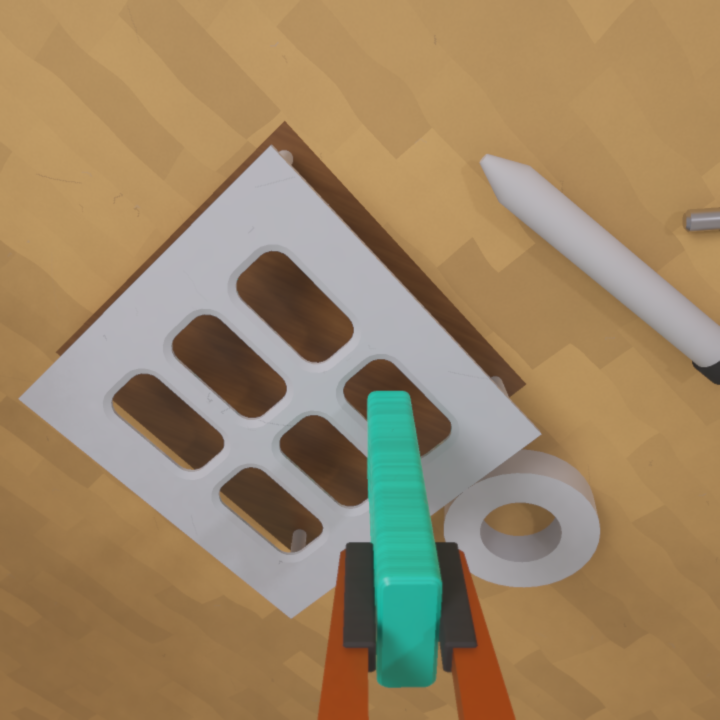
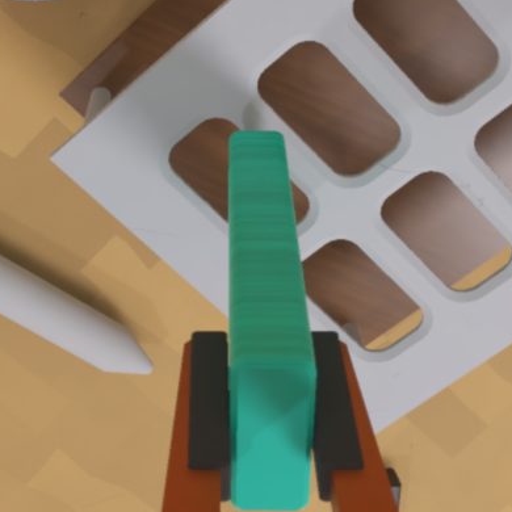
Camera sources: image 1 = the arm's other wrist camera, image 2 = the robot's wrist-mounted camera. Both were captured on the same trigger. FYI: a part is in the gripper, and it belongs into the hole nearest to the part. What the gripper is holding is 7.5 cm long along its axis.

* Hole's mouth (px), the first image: (398, 412)
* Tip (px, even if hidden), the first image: (388, 433)
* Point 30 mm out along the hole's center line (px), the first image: (403, 468)
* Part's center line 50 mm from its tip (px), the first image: (399, 550)
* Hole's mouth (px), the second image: (240, 186)
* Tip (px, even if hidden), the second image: (255, 186)
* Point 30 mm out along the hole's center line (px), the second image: (245, 264)
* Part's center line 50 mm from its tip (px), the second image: (264, 332)
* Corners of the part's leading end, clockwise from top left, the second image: (233, 132), (280, 132), (276, 238), (232, 238)
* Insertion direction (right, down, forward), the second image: [0.00, -0.41, 0.91]
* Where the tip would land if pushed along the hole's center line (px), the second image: (254, 173)
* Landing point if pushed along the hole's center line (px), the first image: (387, 422)
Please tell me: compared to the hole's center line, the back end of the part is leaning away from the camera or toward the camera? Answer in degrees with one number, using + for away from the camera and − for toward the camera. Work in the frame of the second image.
-1.3
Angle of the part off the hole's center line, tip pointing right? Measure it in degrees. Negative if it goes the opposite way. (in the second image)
1.0
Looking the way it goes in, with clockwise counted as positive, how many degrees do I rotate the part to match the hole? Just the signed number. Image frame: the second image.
-42.7
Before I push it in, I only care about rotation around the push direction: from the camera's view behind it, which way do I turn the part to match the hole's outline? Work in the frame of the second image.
Counterclockwise
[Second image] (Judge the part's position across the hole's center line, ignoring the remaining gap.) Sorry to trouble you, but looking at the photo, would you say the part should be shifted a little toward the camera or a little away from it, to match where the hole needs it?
away
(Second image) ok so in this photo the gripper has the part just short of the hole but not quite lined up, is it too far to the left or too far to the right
too far to the right
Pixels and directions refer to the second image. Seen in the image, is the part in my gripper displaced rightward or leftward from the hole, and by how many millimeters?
Rightward, 3.4 mm
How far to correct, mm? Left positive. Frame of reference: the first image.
-3.4 mm
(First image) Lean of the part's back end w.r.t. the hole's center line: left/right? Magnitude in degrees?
Right, 1.0°
